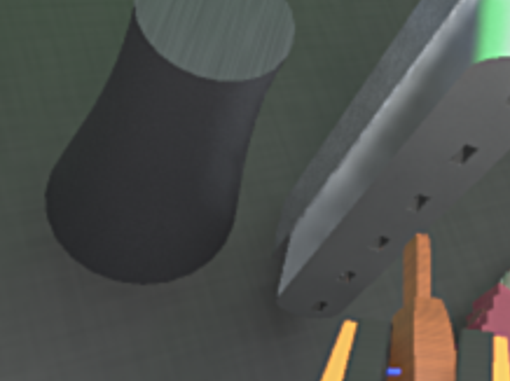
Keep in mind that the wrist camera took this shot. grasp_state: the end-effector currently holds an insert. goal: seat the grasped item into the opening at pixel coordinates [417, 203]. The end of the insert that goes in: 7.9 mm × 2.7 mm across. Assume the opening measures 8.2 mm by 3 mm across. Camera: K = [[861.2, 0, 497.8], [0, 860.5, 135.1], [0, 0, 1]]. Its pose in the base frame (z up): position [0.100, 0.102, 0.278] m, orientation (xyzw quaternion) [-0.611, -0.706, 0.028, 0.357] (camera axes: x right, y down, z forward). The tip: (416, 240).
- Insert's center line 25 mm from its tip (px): (417, 364)
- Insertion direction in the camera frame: [0.07, -0.82, 0.57]
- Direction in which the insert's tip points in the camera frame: [-0.06, -0.88, 0.48]
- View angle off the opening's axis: 60°
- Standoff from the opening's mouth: 25.8 mm
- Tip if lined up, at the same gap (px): (404, 299)
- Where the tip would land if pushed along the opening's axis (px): (430, 135)
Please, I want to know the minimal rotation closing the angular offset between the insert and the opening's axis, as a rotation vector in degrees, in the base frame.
[0, -2, -9]
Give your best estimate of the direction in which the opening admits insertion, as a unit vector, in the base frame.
[-1.00, 0.08, 0.00]
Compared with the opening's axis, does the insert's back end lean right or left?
Right
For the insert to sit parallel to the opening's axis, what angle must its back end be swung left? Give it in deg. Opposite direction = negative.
8
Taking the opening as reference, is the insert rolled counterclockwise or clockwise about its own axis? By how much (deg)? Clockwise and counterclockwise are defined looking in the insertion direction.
Hard to tell from this view: probably between 4° clockwise and 24° counterclockwise. I'd look again from closer, or from another side.
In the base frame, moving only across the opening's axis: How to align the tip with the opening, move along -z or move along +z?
-z
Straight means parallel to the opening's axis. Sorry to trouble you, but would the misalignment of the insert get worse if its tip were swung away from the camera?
No
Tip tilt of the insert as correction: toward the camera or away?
As correction, the tip should be tilted 5° away from the camera.
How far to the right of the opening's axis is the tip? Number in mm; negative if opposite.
0.8
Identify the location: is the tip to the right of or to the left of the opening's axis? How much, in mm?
Right, 0.8 mm
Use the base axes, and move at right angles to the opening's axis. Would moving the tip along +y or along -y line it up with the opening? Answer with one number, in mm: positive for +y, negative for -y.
9.5
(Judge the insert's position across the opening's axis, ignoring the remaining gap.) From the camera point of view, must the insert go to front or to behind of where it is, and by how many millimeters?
To behind, 30.4 mm
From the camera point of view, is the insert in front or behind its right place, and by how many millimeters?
In front, 30.4 mm
